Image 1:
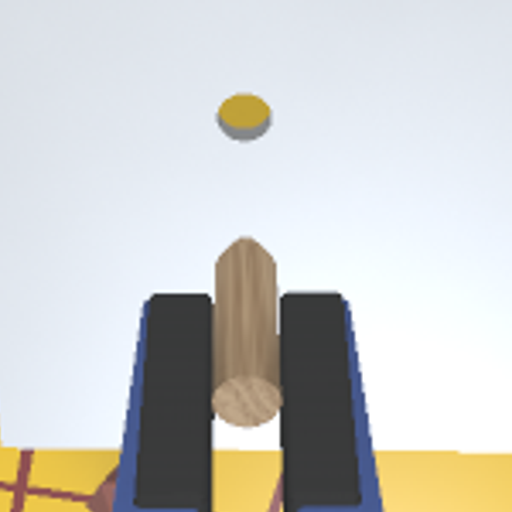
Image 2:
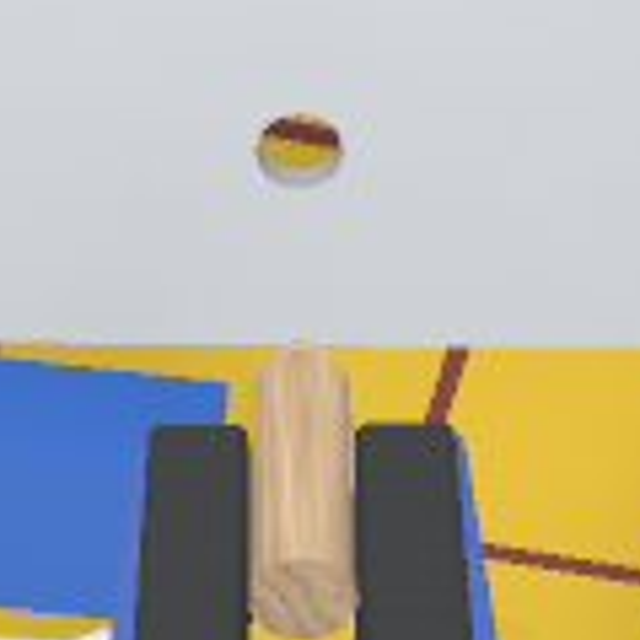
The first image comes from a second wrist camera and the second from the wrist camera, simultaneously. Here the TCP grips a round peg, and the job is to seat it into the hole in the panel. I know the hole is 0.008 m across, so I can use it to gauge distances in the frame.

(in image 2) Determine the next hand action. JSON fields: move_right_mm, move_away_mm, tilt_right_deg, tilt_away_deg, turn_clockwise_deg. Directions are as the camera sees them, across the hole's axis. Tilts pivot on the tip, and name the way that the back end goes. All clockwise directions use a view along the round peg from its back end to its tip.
{"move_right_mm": 0.0, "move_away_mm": 0.0, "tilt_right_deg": 0, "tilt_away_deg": 0, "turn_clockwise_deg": 0}
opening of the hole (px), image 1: x=244, y=117
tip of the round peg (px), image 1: x=245, y=247
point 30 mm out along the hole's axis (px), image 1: x=245, y=237
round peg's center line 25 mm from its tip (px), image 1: x=246, y=374
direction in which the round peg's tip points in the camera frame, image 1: [0.00, -0.64, 0.77]
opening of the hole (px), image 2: x=299, y=152
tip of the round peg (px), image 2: x=301, y=356
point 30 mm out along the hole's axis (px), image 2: x=301, y=341
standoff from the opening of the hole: 32 mm
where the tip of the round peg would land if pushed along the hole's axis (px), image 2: x=299, y=152
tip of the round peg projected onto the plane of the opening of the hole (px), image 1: x=244, y=117
